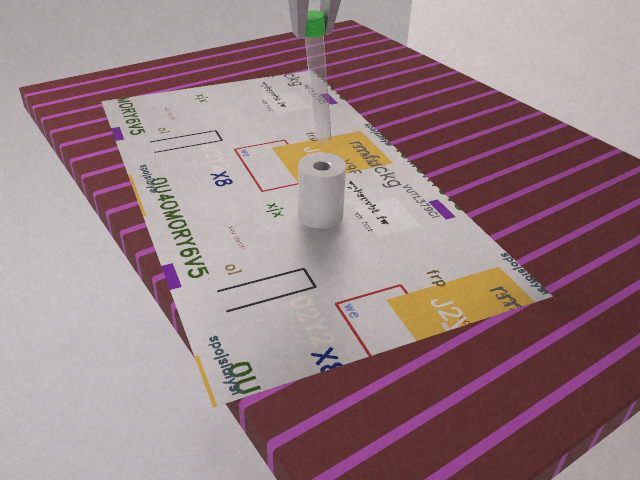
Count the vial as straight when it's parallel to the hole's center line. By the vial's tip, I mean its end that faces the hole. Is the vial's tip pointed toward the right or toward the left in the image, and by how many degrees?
Toward the right, 6°
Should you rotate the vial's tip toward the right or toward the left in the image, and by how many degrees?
Toward the left, 6°
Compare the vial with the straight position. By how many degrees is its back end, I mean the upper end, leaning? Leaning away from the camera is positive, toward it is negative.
-4°
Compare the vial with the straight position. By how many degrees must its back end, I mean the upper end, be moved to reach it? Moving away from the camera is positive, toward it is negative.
+4°
